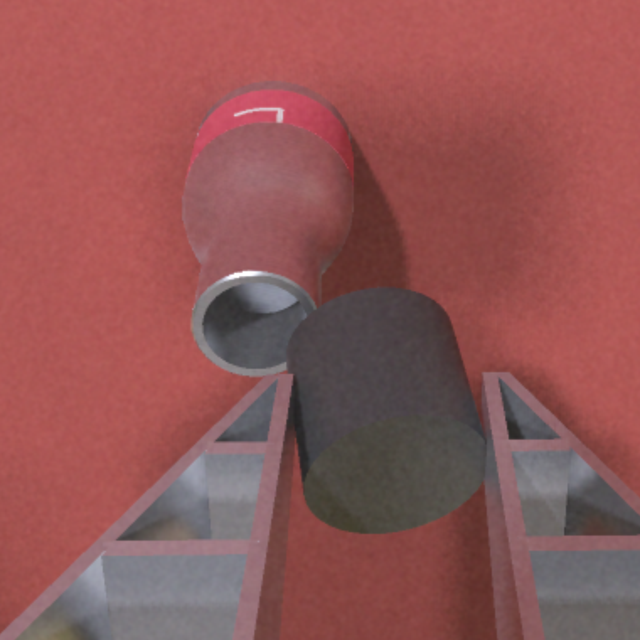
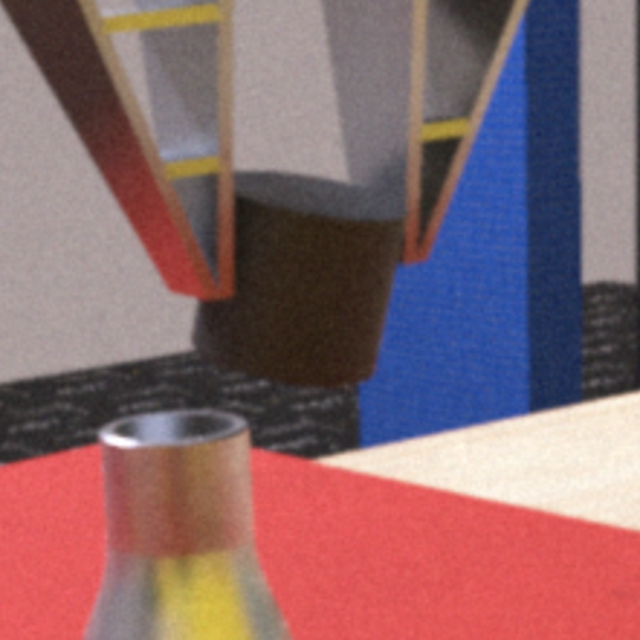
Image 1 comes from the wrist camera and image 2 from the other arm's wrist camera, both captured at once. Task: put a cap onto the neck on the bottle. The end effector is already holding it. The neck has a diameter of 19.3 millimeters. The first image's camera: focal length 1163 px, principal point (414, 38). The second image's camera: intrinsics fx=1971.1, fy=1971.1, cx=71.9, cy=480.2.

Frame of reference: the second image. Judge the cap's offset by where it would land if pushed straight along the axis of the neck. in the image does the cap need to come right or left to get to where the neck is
left
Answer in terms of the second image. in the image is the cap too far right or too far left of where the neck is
too far right
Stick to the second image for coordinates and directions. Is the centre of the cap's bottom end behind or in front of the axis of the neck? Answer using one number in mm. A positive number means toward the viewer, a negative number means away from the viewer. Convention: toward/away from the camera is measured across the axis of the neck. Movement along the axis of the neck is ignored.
-9
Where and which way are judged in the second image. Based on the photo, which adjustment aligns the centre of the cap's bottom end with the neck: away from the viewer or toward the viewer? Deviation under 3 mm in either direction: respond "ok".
toward
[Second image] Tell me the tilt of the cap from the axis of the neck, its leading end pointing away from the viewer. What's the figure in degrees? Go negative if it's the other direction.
6
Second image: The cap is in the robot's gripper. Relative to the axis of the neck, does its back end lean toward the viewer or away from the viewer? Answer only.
toward
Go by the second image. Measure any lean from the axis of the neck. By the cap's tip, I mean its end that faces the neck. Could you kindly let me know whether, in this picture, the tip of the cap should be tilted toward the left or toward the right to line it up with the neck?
The tip should be tilted toward the right.
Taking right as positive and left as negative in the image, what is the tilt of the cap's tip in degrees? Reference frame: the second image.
-12°
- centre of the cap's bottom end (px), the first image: (370, 346)
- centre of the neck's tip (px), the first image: (255, 326)
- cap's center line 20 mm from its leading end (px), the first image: (395, 464)
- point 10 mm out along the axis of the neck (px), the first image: (251, 370)
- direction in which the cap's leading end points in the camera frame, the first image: [-0.19, -0.56, 0.81]
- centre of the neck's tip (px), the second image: (174, 426)
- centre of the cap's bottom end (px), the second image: (282, 357)
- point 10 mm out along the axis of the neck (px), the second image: (169, 350)
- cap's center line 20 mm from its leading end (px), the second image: (310, 209)
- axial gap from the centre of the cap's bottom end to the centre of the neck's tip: 7 mm
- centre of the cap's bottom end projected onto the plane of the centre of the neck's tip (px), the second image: (284, 406)
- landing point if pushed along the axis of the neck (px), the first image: (369, 317)
